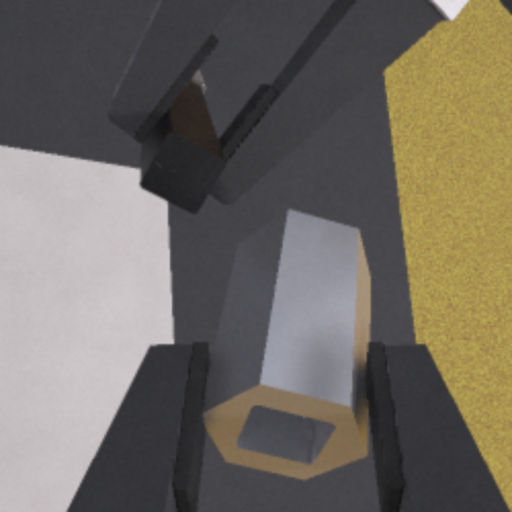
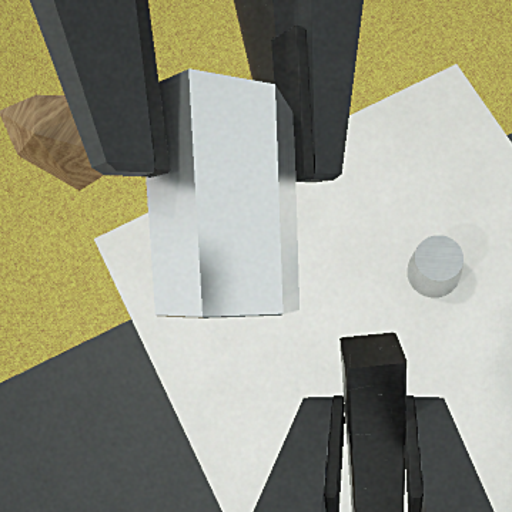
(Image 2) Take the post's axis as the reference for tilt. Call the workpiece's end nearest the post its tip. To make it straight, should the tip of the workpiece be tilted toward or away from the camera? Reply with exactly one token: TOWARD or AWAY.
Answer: AWAY

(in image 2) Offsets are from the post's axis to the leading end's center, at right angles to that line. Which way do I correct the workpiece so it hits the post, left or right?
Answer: right

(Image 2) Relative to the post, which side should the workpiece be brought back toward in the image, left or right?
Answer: Right

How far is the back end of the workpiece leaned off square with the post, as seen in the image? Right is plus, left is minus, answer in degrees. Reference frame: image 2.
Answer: 5°

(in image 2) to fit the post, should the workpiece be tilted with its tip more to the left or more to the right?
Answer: right
